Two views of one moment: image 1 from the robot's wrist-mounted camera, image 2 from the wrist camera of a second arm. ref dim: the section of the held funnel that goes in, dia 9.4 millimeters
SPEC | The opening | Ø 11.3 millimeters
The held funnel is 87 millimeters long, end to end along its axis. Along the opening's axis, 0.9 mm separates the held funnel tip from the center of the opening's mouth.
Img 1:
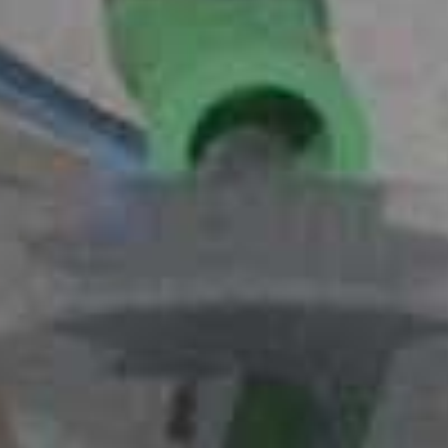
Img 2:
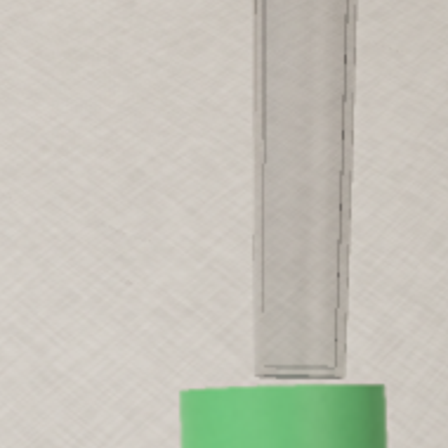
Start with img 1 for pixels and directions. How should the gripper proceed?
Swing the held funnel's back end 6° right, pivoting on its tip. Move the held funnel 1 mm right and 1 mm toward the camera. Then slide it straight in.
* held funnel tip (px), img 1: [248, 171]
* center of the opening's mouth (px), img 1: [259, 153]
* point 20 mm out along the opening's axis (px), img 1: [291, 250]
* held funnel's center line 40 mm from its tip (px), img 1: [248, 410]
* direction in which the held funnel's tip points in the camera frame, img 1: [-0.01, -0.37, 0.93]
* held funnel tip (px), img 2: [299, 377]
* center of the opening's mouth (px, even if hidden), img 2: [282, 388]
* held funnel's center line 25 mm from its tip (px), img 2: [304, 77]
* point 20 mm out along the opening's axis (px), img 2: [275, 152]
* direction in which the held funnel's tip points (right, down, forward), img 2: [-0.02, 1.00, -0.06]
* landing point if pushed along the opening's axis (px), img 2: [299, 388]
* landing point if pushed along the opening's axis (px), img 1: [247, 167]
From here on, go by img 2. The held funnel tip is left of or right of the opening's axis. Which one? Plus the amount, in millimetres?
right, 1 mm
